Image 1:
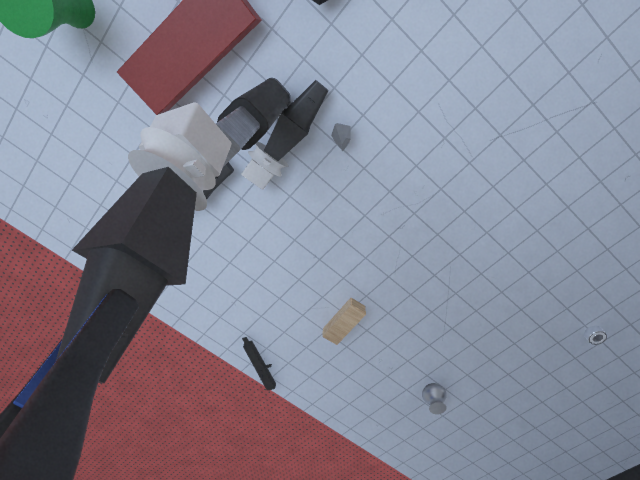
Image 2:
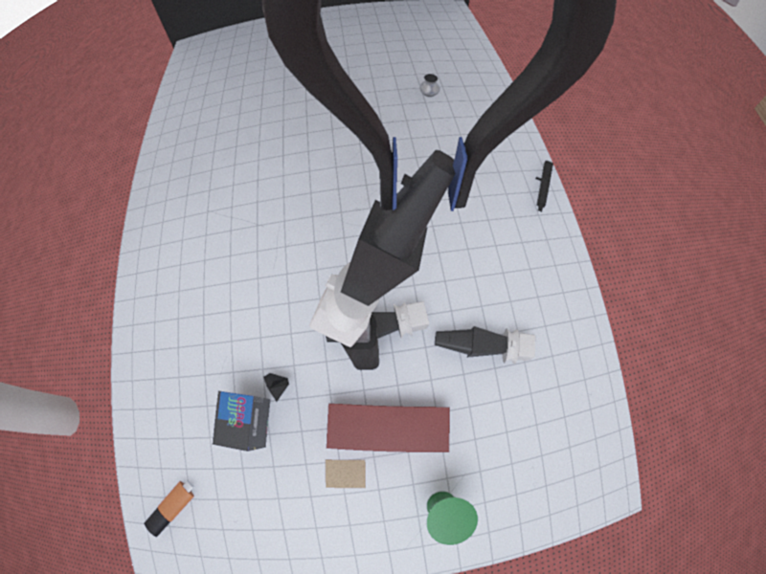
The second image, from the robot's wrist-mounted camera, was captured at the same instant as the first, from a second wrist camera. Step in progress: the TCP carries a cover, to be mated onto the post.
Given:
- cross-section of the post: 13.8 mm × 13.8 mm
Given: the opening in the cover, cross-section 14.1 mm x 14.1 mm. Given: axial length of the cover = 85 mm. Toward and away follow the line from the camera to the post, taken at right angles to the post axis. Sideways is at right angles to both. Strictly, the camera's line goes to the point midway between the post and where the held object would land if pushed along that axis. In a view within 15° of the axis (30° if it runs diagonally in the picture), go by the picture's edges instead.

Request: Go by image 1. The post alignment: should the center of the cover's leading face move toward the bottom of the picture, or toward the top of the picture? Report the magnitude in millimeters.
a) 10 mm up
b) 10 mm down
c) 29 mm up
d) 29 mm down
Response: b
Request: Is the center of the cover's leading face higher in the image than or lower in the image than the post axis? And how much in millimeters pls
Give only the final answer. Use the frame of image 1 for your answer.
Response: 10 mm higher
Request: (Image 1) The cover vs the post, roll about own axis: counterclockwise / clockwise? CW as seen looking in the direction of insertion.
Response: clockwise
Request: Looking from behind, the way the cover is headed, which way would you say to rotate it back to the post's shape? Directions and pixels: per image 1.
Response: Counterclockwise.
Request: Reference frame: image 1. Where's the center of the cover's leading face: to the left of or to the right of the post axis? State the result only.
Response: left
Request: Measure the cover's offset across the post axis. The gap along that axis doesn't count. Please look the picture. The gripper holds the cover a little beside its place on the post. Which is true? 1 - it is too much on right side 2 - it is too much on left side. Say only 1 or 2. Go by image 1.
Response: 2
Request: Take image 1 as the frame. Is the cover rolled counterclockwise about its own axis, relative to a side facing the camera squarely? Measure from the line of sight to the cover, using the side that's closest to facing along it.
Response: no
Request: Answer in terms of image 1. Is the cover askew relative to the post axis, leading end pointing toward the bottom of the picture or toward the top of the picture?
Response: up
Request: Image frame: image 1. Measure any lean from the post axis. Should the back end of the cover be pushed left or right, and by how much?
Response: Right, 8°
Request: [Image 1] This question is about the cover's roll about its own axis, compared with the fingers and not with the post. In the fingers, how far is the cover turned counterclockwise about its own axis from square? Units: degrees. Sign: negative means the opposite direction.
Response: -15
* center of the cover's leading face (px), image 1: [194, 130]
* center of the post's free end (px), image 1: [217, 147]
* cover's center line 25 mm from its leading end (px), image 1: [168, 185]
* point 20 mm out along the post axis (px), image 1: [202, 161]
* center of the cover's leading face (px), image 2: [336, 319]
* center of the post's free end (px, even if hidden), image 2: [351, 310]
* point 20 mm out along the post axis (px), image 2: [348, 297]
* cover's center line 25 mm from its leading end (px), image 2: [359, 285]
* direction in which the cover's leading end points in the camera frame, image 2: [-0.43, 0.57, 0.70]
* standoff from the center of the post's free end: 17 mm
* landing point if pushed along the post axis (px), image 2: [341, 329]
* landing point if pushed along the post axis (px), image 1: [208, 120]
